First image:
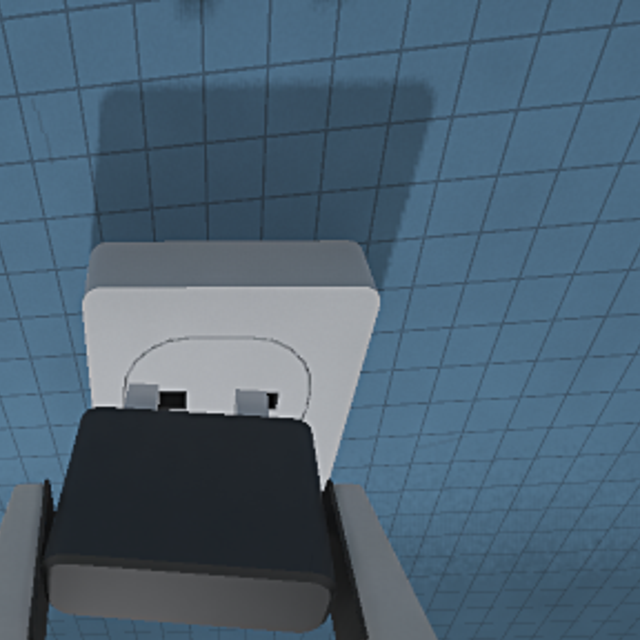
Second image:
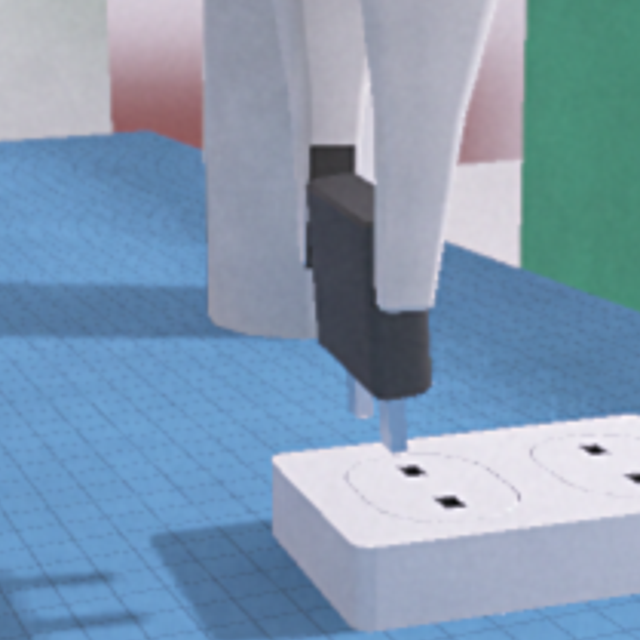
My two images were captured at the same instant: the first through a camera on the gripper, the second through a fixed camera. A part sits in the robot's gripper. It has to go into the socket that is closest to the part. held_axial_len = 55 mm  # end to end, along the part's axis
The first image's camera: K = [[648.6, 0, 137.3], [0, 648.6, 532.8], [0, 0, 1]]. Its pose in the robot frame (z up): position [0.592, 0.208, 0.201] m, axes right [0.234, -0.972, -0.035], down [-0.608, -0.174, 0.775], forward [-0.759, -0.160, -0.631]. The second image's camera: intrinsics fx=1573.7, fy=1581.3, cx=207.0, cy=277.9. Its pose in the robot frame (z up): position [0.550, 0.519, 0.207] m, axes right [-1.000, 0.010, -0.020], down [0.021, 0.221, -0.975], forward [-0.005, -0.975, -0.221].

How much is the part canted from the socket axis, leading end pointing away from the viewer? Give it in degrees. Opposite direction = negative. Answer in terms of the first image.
+6

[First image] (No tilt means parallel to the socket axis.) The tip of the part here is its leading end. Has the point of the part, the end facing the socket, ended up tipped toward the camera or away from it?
Away from it

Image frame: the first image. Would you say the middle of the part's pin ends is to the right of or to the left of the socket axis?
left

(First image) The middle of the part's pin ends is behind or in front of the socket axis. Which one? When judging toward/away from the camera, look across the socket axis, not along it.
in front

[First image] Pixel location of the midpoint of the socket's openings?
[215, 400]

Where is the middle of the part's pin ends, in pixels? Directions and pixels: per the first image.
[196, 393]

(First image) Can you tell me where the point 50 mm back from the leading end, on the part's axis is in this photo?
[186, 574]

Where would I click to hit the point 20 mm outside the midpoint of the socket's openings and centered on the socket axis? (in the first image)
[219, 458]

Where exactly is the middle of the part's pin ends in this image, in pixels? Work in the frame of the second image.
[377, 431]

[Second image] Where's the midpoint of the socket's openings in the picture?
[430, 486]

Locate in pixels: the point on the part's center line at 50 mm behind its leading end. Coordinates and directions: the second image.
[362, 218]

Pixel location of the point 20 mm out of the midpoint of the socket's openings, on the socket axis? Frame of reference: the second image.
[431, 404]

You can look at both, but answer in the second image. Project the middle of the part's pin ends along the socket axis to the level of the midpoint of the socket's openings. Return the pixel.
[377, 501]

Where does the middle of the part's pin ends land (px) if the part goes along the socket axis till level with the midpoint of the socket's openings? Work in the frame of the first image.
[195, 345]

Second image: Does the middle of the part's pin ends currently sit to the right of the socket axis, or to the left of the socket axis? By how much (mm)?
left, 12.2 mm

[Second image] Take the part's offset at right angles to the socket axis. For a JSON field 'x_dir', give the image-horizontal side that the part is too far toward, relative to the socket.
left
